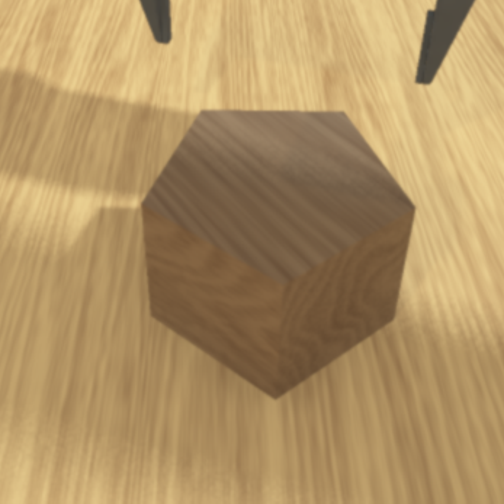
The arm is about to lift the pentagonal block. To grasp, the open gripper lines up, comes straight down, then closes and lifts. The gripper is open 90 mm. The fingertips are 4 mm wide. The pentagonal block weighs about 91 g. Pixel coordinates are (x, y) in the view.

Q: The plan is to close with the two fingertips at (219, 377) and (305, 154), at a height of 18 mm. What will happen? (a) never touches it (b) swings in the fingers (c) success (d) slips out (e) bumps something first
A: c
